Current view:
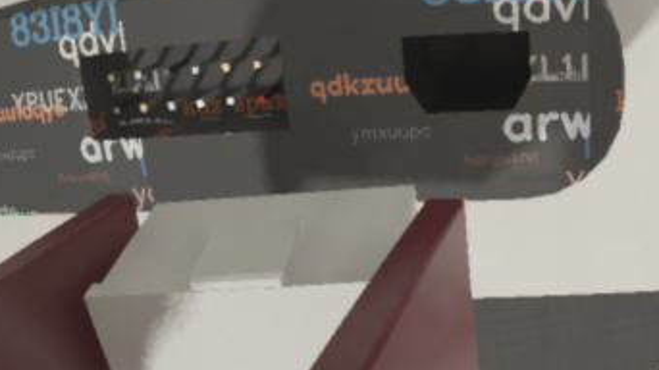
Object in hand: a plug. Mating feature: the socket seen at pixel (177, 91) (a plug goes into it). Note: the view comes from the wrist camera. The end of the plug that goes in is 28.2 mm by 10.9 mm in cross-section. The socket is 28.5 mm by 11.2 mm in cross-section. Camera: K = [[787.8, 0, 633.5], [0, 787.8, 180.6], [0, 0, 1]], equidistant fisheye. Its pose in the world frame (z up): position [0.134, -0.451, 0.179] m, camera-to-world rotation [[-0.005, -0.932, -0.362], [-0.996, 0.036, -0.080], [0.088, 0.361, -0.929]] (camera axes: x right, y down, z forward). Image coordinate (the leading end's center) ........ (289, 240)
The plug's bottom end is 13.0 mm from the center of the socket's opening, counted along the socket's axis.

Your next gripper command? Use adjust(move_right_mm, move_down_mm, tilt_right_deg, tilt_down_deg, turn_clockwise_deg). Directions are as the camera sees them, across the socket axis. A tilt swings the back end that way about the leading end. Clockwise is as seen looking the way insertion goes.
adjust(-17.2, -13.7, -7, -4, -1)
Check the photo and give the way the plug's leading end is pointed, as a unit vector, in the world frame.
[0.07, 0.12, -0.99]
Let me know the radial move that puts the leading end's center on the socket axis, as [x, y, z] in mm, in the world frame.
[13.7, 17.1, 0.0]
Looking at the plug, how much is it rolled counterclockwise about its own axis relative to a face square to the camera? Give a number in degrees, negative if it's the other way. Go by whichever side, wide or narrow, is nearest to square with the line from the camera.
+28
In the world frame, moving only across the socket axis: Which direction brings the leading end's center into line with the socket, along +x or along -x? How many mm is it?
+x, 14 mm
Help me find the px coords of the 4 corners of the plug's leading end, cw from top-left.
(157, 202), (414, 183), (425, 276), (180, 290)
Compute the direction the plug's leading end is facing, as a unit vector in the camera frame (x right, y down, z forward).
[-0.20, -0.42, 0.89]
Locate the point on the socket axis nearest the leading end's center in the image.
(125, 123)
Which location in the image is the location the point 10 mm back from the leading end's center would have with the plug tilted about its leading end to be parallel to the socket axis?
(258, 285)
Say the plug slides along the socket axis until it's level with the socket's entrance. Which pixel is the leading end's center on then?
(322, 193)
